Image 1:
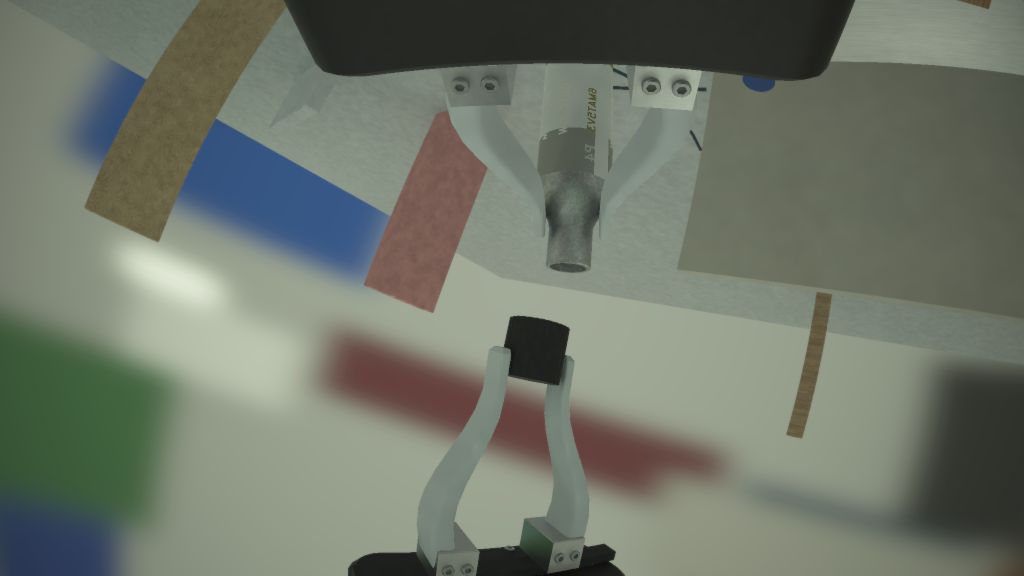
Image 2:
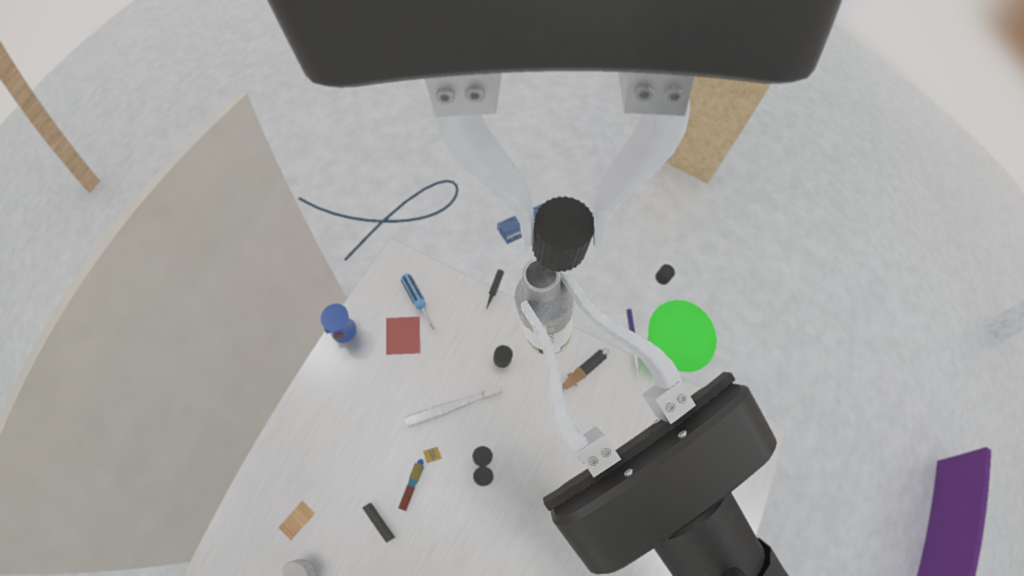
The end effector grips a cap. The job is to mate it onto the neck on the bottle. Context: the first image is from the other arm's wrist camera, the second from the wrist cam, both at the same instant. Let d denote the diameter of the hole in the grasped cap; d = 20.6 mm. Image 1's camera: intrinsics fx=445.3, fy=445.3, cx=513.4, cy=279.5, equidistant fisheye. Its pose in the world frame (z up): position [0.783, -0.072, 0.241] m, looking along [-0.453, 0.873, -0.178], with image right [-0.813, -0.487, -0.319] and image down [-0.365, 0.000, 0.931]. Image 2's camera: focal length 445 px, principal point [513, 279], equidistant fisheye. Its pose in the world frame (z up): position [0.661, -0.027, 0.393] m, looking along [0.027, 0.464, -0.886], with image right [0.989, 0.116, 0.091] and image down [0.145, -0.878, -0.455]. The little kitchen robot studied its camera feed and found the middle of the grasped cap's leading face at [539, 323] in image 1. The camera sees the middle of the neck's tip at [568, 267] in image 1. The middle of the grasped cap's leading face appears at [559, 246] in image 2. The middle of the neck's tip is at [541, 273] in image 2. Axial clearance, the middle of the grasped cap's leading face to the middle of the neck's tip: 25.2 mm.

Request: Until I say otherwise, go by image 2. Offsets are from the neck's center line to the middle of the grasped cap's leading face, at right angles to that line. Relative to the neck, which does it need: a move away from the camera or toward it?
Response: toward

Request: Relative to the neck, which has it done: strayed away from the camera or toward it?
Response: away

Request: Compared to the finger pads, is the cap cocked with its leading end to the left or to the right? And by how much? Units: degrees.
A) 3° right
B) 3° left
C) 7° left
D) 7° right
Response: C

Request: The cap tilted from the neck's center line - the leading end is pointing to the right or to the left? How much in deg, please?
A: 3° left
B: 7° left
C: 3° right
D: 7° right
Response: B

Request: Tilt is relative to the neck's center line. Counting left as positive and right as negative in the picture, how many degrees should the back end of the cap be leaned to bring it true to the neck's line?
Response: 7°

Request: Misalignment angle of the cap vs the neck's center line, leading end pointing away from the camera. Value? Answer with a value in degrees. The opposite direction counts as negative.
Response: 1

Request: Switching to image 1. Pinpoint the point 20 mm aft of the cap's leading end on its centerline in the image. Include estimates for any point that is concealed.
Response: [530, 371]

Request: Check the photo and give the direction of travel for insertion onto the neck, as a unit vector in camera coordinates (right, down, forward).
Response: [0.10, -0.97, 0.20]

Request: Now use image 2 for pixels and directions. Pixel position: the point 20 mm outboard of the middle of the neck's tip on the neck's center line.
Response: [539, 257]

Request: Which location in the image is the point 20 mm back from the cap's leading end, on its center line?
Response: [564, 226]

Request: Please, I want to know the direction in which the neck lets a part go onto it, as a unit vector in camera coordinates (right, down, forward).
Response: [0.11, 0.36, 0.93]

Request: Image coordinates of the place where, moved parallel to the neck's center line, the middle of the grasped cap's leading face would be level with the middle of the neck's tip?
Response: [559, 267]

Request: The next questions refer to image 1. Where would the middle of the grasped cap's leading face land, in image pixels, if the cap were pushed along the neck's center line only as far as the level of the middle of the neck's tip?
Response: [545, 264]
